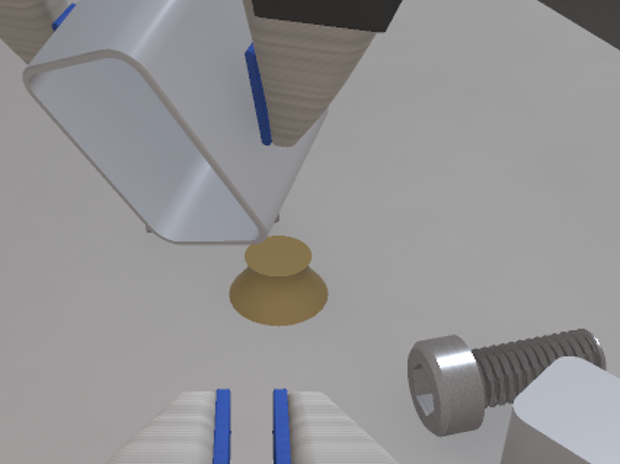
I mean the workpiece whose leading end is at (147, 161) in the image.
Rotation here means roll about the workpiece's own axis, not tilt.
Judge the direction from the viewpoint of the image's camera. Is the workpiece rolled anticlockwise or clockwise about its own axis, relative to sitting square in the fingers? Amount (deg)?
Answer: 21° anticlockwise
